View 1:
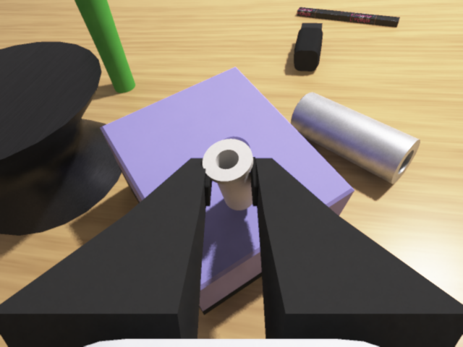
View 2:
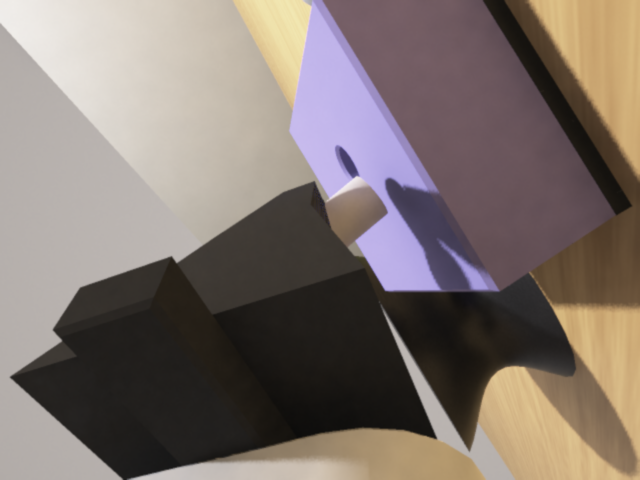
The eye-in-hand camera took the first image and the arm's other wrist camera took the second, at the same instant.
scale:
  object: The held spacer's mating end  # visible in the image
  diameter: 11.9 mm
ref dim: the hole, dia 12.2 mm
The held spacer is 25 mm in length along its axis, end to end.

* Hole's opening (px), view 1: (233, 149)
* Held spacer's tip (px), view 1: (240, 196)
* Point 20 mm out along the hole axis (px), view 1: (234, 118)
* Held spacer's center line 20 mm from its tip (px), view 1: (229, 167)
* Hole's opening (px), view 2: (347, 166)
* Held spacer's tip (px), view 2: (371, 195)
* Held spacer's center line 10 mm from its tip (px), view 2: (340, 221)
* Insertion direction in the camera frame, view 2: [0.85, -0.50, 0.16]
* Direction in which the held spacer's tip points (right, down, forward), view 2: [0.77, -0.64, 0.06]
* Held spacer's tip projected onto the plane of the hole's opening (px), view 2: (389, 185)
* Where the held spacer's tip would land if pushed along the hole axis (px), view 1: (239, 202)
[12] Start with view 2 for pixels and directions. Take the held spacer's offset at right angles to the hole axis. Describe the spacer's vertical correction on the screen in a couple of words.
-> Move it up
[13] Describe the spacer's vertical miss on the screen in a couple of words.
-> Too far down
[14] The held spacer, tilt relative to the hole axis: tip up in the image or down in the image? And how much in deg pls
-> Up, 9°
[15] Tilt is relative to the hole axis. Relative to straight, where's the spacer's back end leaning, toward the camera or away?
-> It's leaning away from the camera.
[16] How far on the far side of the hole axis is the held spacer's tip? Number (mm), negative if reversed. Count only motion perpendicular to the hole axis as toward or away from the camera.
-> -23
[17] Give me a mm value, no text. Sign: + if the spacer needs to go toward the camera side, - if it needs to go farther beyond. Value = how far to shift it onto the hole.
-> -23
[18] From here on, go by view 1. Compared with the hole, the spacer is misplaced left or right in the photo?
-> Right
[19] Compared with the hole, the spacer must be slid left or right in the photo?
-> Left
